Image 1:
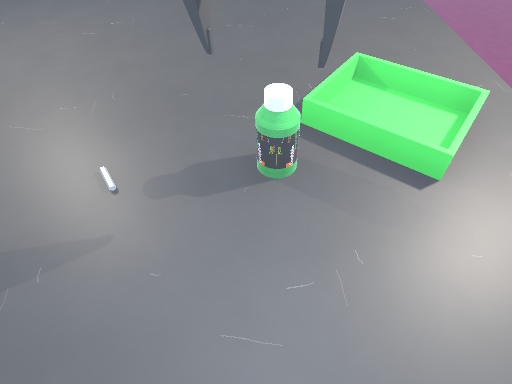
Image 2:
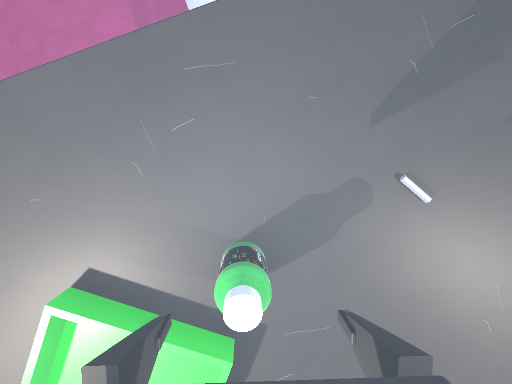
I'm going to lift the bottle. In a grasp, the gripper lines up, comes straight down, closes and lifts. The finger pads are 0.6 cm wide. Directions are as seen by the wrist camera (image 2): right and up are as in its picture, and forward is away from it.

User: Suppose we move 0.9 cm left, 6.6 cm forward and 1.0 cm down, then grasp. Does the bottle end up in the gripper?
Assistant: Yes.
